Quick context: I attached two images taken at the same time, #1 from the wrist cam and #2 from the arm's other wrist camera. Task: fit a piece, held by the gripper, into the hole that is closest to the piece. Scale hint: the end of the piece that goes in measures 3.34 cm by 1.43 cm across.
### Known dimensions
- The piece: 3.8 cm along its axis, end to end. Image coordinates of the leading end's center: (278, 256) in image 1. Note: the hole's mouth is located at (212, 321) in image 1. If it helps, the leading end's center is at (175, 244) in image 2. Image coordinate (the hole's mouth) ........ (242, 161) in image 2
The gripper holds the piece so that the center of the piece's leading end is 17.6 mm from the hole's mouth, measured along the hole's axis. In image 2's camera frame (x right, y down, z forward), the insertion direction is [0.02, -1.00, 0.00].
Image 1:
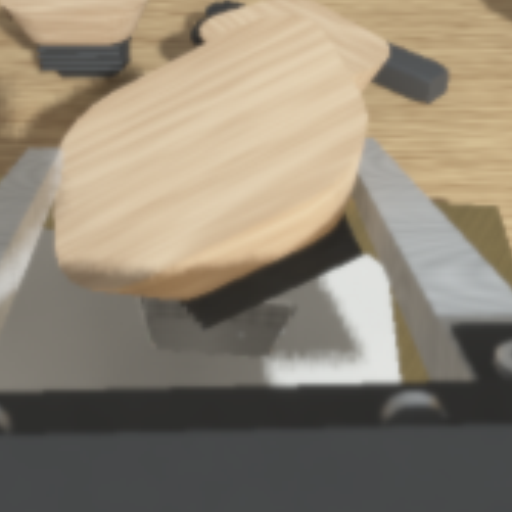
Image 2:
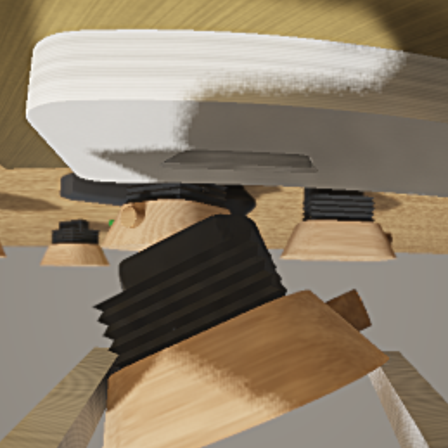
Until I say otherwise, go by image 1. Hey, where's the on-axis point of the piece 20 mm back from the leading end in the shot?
(237, 198)

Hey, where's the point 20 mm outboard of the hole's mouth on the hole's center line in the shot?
(210, 251)

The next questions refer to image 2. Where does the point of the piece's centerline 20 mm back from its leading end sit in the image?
(213, 332)

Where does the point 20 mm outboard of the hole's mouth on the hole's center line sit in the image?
(241, 256)

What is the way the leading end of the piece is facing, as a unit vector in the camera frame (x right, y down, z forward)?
[-0.39, -0.90, 0.19]

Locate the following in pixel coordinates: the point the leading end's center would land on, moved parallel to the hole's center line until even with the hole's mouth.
(177, 162)

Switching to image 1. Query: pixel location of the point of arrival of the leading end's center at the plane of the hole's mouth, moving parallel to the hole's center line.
(276, 317)

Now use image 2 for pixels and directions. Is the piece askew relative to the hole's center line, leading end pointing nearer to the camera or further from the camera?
Further

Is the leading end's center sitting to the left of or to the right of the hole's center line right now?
Left

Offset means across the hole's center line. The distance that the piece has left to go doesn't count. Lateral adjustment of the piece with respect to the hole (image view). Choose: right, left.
Right

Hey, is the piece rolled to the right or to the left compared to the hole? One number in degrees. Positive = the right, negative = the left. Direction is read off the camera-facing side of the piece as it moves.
-16

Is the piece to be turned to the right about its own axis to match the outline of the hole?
Yes

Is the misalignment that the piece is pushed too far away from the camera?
Yes
